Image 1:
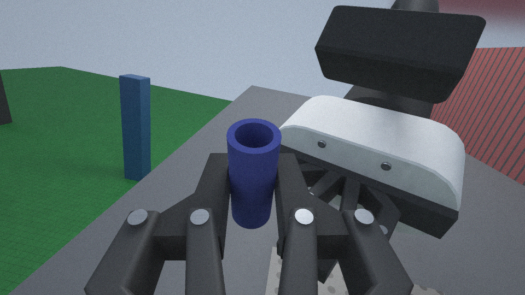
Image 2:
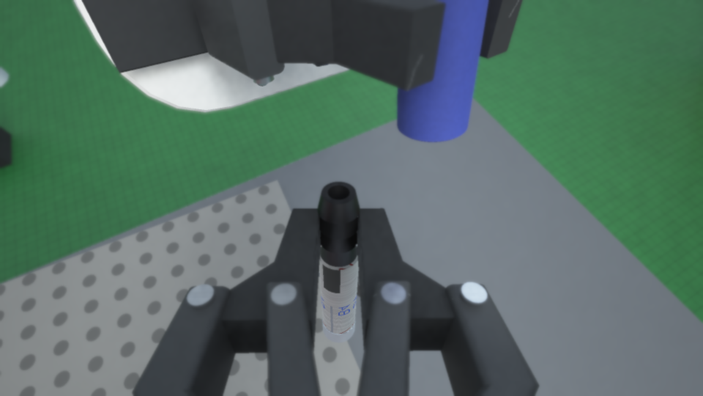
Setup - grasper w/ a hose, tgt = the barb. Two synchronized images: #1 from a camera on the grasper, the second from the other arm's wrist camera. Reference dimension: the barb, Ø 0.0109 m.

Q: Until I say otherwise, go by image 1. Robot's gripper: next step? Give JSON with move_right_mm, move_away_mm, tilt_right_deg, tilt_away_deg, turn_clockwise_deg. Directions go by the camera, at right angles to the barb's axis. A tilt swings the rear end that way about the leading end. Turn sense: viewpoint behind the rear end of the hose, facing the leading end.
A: {"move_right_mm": 22.2, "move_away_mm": -4.2, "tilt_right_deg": -5, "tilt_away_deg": 5, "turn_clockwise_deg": 0}
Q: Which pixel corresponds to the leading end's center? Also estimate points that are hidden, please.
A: [251, 211]
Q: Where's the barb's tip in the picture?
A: [304, 244]
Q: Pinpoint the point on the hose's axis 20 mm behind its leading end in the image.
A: [252, 179]
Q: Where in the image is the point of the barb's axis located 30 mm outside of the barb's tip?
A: [312, 196]
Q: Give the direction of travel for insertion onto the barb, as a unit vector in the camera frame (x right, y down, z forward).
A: [0.03, 0.79, 0.62]
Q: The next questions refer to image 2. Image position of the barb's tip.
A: [338, 192]
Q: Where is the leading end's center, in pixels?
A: [431, 125]
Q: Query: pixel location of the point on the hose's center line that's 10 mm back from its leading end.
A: [435, 81]
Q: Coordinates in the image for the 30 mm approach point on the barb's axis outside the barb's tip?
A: [338, 64]
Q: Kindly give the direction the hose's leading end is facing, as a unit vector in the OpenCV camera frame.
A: [0.10, 0.76, 0.64]
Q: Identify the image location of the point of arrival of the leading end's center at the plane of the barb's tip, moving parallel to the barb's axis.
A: [420, 174]
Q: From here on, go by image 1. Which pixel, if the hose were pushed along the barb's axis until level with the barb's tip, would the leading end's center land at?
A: [252, 231]
